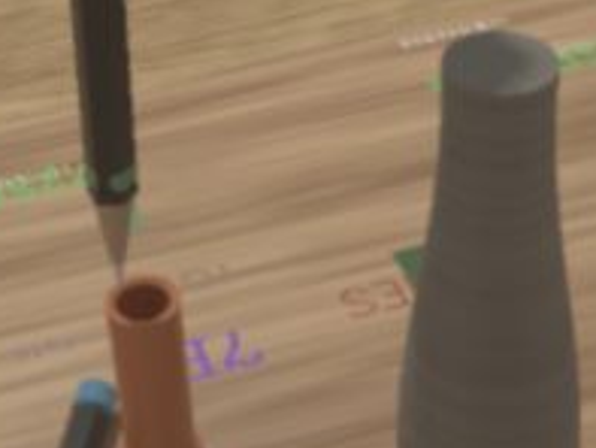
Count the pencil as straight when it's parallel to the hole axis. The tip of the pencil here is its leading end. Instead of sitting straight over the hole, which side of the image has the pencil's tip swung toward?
Left

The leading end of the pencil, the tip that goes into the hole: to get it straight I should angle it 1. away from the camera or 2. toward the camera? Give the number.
1

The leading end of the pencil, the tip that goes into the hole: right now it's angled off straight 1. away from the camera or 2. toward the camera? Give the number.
2

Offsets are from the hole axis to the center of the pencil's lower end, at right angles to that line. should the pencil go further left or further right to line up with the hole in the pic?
further right

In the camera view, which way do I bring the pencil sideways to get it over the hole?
To the right

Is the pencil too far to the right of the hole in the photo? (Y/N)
N
